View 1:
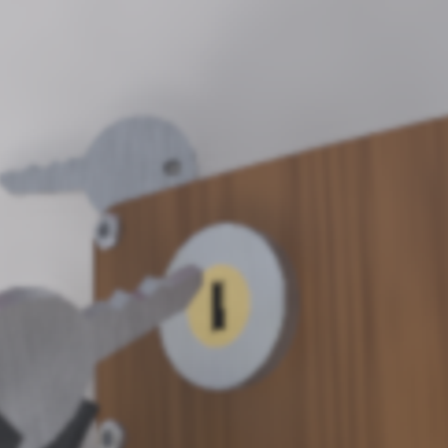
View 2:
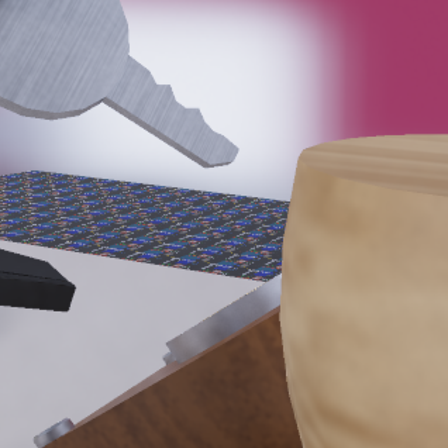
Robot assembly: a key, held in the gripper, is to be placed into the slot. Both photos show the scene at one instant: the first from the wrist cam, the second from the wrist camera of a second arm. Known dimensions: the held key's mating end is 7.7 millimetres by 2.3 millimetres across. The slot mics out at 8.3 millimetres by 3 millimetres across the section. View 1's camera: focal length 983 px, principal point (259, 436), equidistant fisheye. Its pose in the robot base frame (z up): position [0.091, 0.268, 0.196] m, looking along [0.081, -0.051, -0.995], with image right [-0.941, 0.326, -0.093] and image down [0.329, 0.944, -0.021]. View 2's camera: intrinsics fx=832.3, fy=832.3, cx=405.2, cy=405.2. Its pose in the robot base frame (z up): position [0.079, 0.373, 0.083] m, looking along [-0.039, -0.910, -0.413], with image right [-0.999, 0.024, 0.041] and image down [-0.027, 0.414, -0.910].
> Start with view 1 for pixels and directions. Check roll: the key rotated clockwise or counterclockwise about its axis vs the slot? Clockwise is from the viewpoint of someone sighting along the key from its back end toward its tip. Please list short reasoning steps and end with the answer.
Across its tip, its midline runs from (192, 269) to (203, 277)
Matched to the slot, that would run from (193, 274) to (202, 272)
So it's rolled about 35° clockwise
Answer: Clockwise
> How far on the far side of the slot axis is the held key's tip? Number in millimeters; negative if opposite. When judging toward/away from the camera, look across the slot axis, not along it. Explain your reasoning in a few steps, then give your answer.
View 1: tip at (198, 273), slot at (218, 305)
View 2: tip at (233, 157), slot at (235, 301)
Let g be the gap along the axis, d the offset away from view 1's camera, and s the offset downward in view 1
s ≈ -4.3 mm
In view 1 it looks 3.4 mm out along the axis: 0.67 g + 0.74 d + 0.01 s = 3.4
In view 2 it looks 19.1 mm out along the axis: 1.0 g = 19.1
Solving: g = 19.1 mm, d = -12.6 mm
Answer: -12.6
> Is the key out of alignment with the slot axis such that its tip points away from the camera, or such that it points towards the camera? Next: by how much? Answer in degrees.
Towards, 7 degrees
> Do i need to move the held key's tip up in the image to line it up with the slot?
No
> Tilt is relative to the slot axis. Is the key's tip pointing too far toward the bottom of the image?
No
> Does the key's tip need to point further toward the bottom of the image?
Yes
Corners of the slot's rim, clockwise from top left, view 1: (210, 282), (224, 279), (225, 330), (211, 332)
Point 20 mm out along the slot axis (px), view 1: (127, 292)
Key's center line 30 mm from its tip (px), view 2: (48, 33)
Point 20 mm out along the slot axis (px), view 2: (168, 194)
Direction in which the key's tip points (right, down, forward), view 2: [0.75, 0.42, 0.51]
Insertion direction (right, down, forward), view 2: [0.50, 0.84, 0.21]
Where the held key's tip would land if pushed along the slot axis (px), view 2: (298, 263)
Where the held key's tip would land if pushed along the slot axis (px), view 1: (283, 289)
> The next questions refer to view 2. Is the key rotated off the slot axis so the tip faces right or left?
Right
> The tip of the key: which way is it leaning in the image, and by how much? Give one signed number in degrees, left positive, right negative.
-27°
